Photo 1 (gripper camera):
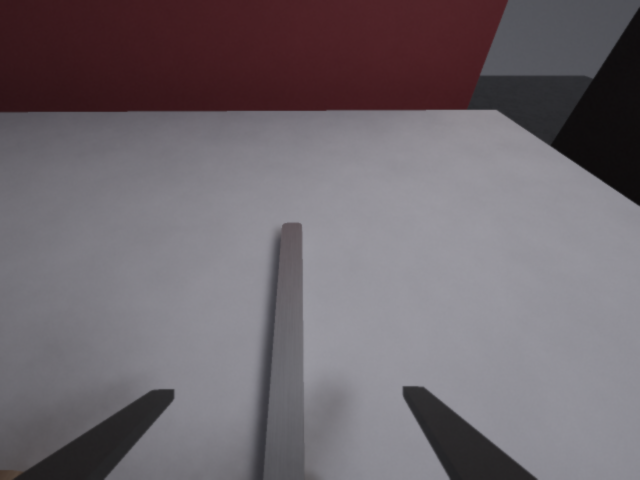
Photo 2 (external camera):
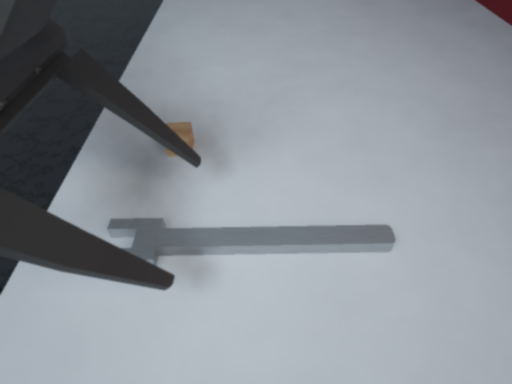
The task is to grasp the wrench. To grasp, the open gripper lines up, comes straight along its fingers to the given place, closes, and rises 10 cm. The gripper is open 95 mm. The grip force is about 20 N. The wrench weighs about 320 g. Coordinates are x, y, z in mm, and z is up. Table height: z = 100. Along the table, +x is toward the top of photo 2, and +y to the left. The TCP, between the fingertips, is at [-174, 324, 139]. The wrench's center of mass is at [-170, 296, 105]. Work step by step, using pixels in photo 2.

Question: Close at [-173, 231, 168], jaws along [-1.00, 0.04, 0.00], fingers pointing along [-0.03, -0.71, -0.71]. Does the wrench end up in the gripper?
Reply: Open fingertips: [348, 239] and [327, 130]
Their height above the table: 68 mm
Way in: clear.
Between the pads: nothing. They close 79 mm to the side of it.
Answer: No
